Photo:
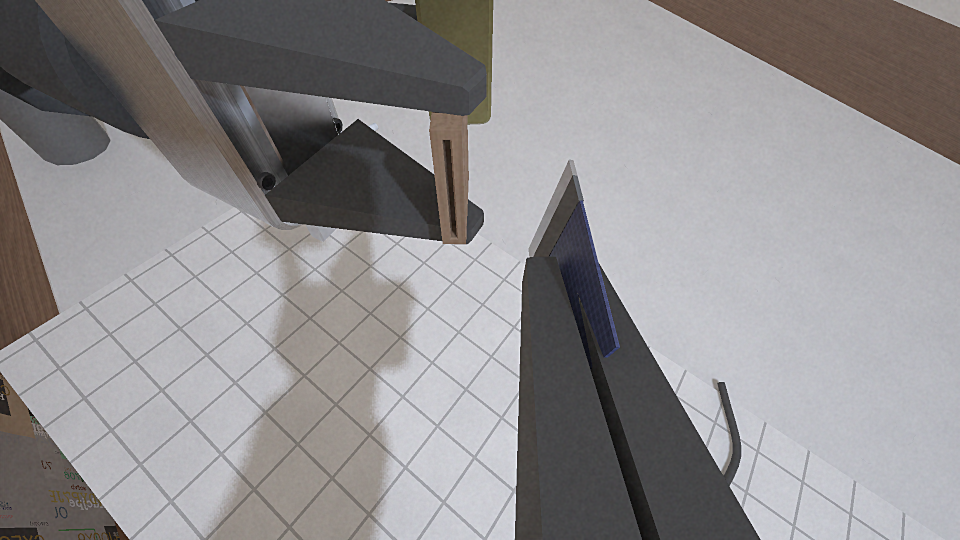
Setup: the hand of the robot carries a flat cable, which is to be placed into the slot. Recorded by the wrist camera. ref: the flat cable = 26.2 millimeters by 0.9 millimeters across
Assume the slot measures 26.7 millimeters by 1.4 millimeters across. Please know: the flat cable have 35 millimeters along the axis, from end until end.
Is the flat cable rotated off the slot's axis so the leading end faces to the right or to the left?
Left
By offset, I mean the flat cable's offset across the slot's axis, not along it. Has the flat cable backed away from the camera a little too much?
Yes
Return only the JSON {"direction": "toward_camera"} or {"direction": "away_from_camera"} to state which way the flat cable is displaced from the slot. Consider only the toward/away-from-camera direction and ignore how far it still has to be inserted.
{"direction": "away_from_camera"}
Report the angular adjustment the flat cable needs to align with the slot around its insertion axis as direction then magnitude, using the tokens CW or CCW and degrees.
CCW 10
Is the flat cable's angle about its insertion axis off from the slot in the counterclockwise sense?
No.
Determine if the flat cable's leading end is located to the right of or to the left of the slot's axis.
Right
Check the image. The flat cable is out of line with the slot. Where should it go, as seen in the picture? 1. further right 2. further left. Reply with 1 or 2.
2
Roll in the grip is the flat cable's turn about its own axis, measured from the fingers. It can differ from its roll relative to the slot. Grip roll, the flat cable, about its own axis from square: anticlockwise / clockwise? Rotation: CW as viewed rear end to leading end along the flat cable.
Clockwise
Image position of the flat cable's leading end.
[547, 210]
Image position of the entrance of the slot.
[450, 196]
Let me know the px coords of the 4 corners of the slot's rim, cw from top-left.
[442, 140], [450, 141], [456, 238], [451, 238]
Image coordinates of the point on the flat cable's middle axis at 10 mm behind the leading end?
[554, 249]
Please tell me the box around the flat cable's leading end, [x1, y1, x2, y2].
[528, 160, 573, 248]
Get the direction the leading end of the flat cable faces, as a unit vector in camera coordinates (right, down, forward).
[-0.03, -0.83, 0.56]
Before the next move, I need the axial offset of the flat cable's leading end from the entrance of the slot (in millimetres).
1.2 mm
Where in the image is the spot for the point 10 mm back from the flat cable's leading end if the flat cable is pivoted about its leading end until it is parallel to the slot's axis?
[552, 248]
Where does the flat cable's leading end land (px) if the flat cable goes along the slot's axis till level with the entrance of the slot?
[547, 206]
